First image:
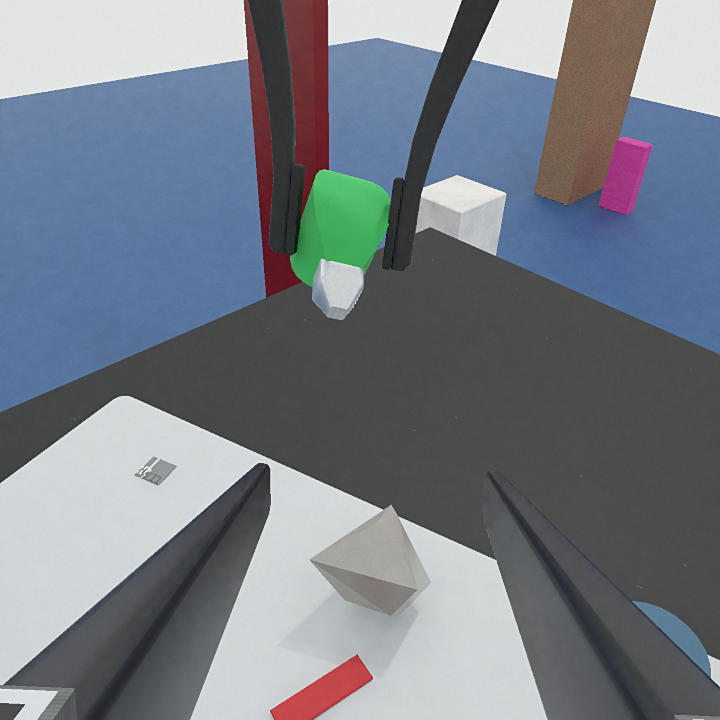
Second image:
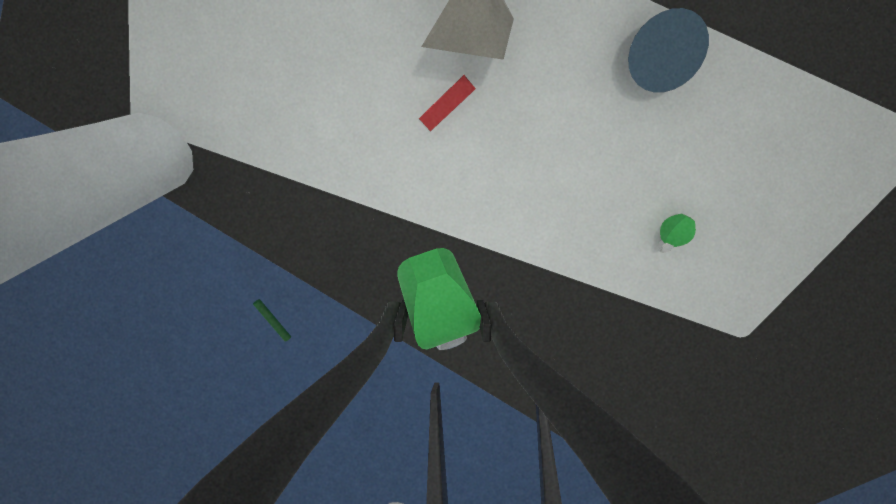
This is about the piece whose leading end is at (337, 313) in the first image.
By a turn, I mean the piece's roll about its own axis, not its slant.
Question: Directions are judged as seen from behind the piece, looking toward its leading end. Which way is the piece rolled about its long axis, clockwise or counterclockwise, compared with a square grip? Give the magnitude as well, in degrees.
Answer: 17° counterclockwise

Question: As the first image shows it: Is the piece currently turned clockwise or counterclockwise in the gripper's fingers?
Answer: Clockwise
